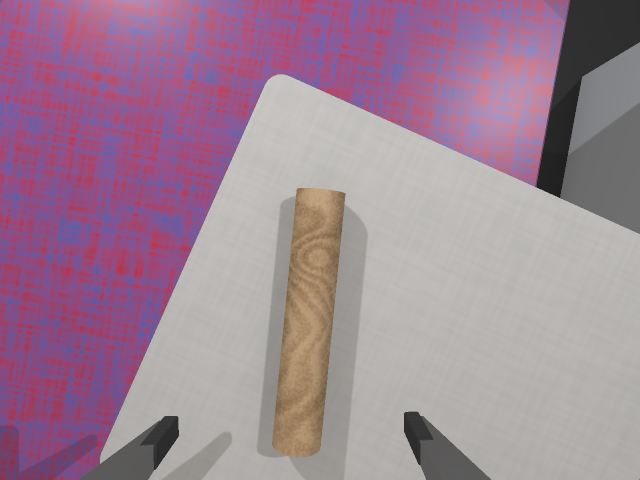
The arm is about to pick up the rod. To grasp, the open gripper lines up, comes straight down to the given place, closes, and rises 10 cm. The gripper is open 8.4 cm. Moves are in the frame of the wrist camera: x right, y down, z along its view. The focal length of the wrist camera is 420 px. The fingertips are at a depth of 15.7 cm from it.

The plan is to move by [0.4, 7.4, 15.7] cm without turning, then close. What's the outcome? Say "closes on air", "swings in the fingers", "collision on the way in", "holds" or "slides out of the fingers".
holds

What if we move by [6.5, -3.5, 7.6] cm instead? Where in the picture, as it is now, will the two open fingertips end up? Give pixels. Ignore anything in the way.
[342, 301] and [494, 299]

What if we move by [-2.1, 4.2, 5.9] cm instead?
[176, 457] and [339, 454]

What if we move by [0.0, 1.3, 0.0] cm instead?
[179, 460] and [403, 456]

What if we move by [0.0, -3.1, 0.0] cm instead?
[179, 342] and [403, 338]
